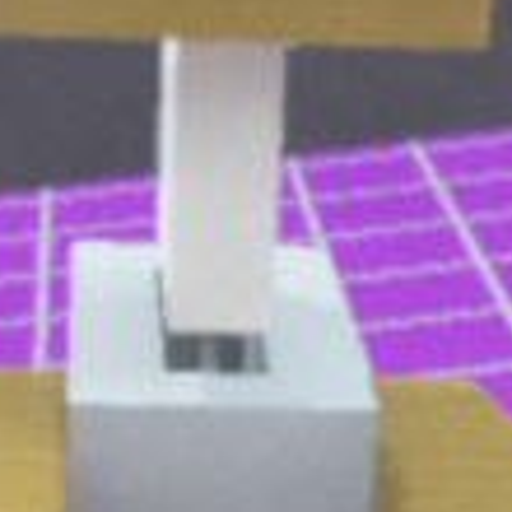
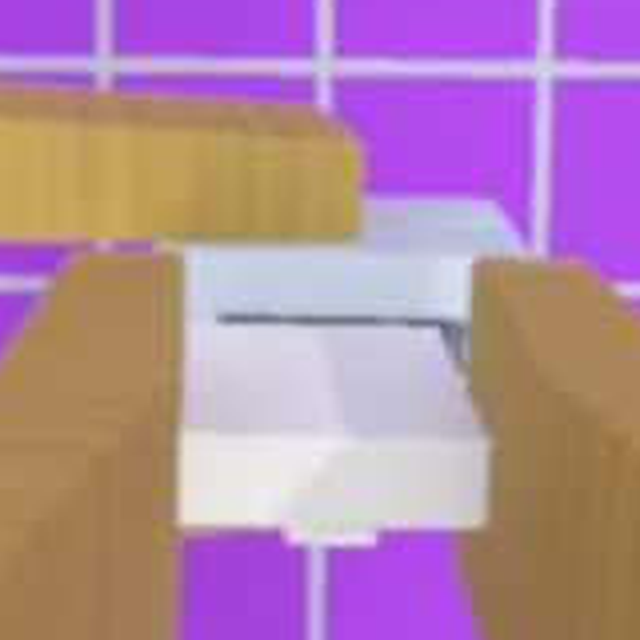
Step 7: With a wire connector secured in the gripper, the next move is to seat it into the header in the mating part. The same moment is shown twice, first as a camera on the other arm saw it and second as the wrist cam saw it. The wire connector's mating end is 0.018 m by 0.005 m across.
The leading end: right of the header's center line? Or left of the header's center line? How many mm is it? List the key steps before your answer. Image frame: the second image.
Leading end at [312, 357], header at [341, 350]
Gap along the axis ≈ 2.7 mm
Pushed straight in, it lands at [310, 348]
Its miss has a component of 29.6 px left
Scale that way ≈ 13.5 px/mm
Offset = 29.6 / 13.5 = 2.2 mm
Answer: 2.2 mm left

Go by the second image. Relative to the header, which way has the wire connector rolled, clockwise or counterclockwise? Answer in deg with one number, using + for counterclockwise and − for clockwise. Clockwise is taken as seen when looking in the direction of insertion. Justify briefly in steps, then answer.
Across its leading end, its midline runs from [188, 355] to [435, 359]
Matched to the header, that would run from [188, 355] to [435, 359]
So it's rolled about 0°
Answer: 0

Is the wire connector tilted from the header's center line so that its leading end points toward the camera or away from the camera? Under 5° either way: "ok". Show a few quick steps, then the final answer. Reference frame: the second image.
Leading end at [312, 357]
20 mm back along its center line: [326, 439]
If it were straight, that would be at [325, 441]
The difference has a component of 2.0 px toward the camera
At about 15.17 px/mm, that's 2.0 / 15.17 = 0.1 mm
Its back end leans asin(0.1 / 20) = 0° that way
Answer: ok

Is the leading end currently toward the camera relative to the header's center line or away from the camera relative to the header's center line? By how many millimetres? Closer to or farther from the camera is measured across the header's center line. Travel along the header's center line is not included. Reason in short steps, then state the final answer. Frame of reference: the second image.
The second image: leading end at [312, 357], header at [341, 350]
The first image: leading end at [210, 281], header at [209, 317]
Let g be the gap along the axis, d the offset away from the second image's camera, and s the offset to the right in the second image
s ≈ -2.2 mm
In the second image it looks 0.0 mm out along the axis: 0.27 g + 0.96 d + 0.03 s = 0.0
In the first image it looks 1.8 mm out along the axis: 0.95 g + 0.08 d + 0.29 s = 1.8
Solving: g = 2.6 mm, d = -0.7 mm
Answer: 0.7 mm toward
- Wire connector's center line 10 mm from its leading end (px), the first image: [217, 90]
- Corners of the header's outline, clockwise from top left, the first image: [155, 267], [248, 269], [271, 374], [164, 372]
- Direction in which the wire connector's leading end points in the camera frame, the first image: [-0.02, 0.93, 0.37]
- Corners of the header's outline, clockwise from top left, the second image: [218, 314], [466, 318], [462, 387], [217, 383]
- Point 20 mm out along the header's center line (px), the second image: [359, 432]
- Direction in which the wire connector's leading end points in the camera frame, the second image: [-0.01, -0.26, 0.97]
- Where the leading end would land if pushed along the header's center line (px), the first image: [208, 330]
